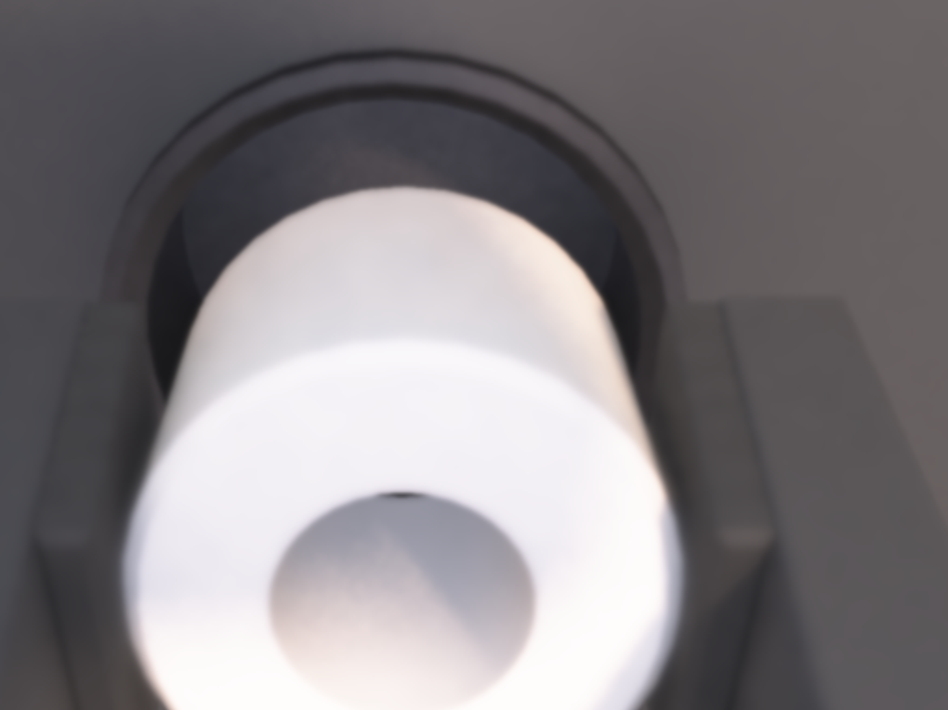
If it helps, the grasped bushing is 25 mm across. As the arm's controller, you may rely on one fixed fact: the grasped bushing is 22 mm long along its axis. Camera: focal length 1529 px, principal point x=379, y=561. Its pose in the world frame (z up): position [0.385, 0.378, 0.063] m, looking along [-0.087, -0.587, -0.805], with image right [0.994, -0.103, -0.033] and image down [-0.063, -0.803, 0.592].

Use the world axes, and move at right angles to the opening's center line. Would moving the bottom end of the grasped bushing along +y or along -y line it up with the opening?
-y

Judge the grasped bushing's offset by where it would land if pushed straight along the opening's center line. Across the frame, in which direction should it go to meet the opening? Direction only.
left

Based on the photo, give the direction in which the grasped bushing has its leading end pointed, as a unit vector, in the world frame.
[-0.03, -0.10, -0.99]

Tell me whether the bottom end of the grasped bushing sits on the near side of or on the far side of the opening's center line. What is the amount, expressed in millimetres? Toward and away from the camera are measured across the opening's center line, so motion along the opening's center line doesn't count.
near side, 0.8 mm

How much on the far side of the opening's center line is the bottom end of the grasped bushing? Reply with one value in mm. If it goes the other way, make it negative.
-0.8

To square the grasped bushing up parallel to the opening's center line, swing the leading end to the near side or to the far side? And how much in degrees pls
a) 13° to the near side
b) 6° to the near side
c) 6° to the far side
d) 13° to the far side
b

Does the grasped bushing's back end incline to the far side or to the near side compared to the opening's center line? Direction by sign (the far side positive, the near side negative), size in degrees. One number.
-6

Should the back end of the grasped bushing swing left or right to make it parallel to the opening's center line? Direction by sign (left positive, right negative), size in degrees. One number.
1

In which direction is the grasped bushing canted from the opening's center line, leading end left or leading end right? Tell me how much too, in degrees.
left, 1°

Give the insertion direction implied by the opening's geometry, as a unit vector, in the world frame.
[0.00, 0.00, -1.00]

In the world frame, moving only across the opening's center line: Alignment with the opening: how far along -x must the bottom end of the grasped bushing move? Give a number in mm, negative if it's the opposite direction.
0.8
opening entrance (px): x=392, y=353
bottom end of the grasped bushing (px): x=402, y=404
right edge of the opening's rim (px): x=641, y=365
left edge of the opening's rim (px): x=143, y=342
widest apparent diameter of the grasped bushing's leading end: 438 px
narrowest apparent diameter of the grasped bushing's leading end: 400 px
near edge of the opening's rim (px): x=403, y=109
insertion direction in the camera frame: [0.03, -0.59, 0.80]
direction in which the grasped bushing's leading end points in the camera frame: [0.01, -0.50, 0.86]
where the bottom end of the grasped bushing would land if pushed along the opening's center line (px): x=404, y=342
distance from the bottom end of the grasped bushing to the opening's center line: 1.1 mm
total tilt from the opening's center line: 6°
